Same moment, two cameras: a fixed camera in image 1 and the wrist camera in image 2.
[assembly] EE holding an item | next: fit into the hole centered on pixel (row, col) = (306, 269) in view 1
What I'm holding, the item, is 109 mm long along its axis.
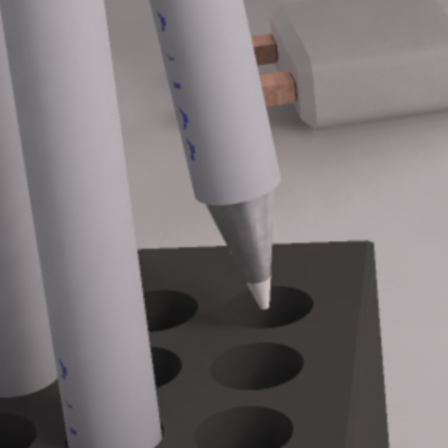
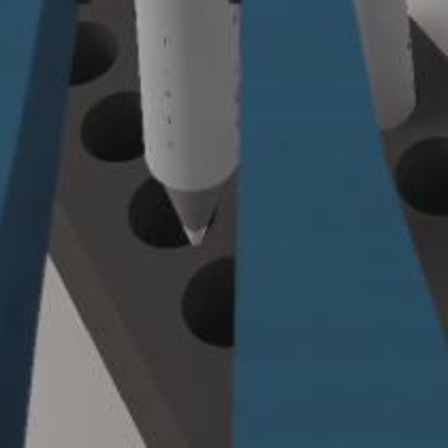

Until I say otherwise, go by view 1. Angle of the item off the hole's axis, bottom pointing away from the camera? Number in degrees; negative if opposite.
-3
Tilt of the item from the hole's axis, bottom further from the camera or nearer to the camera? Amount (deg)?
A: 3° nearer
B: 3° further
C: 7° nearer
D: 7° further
A
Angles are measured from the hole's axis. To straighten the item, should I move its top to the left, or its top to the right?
Top to the right
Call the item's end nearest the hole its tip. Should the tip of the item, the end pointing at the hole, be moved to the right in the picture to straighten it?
No
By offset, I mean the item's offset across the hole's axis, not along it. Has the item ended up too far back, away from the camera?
No
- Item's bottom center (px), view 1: (264, 307)
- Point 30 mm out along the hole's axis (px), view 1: (244, 65)
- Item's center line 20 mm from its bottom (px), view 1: (228, 143)
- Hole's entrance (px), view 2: (230, 300)
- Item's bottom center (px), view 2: (196, 241)
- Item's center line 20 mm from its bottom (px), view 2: (191, 116)
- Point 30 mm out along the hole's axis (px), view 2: (188, 114)
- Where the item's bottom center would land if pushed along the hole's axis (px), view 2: (200, 259)
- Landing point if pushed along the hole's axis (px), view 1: (267, 332)
